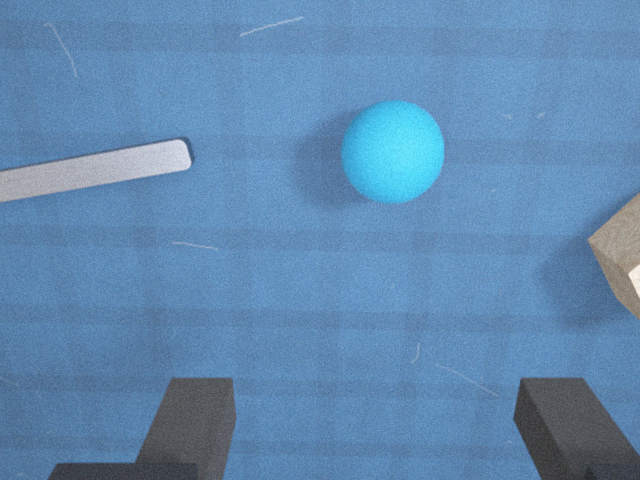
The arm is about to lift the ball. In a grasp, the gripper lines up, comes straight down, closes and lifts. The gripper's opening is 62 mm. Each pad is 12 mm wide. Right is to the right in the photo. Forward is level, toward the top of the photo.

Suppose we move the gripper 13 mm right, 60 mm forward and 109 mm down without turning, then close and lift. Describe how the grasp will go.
The fingers miss it, and close on air.

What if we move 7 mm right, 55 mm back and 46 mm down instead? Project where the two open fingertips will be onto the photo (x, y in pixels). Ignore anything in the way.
[287, 429] and [464, 429]

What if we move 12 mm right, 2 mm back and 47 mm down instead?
[301, 297] and [501, 296]
